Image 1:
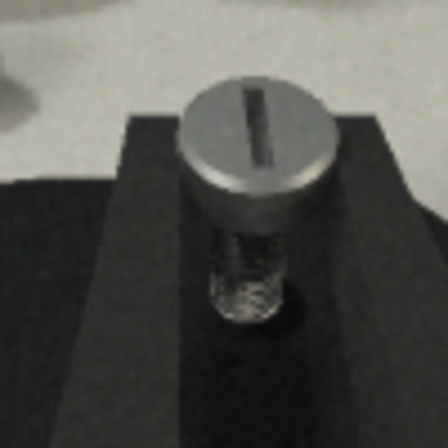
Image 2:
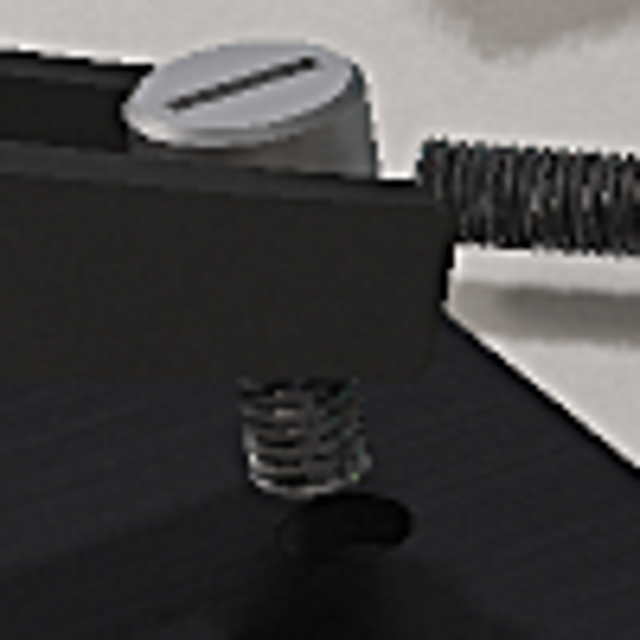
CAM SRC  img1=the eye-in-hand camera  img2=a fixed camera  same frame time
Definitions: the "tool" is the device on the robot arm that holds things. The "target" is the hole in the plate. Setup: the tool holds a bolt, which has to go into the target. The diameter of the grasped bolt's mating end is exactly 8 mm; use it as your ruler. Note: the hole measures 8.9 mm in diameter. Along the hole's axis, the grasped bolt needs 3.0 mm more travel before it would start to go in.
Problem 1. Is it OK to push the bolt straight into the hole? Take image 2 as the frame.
Not yet. Swing the bolt's top 2° right and 4° towards the camera, pivoting on its tip. Shift the bolt 2 mm right and 3 mm towards the camera. Then slide it straight in.
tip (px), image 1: [246, 294]
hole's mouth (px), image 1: [269, 306]
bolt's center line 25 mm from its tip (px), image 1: [256, 143]
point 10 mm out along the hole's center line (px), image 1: [281, 253]
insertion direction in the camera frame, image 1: [-0.08, 0.66, 0.75]
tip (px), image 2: [312, 471]
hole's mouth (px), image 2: [345, 527]
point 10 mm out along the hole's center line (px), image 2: [327, 394]
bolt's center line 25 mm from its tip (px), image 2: [249, 118]
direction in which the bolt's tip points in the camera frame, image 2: [0.05, 0.83, 0.56]
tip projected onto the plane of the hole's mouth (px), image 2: [317, 510]
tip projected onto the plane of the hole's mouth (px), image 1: [242, 310]
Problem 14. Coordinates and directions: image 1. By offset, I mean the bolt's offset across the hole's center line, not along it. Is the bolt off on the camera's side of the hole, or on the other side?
the camera's side
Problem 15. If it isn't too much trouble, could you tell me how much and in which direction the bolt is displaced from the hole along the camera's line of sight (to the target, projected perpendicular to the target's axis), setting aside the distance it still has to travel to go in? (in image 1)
1 mm toward the camera
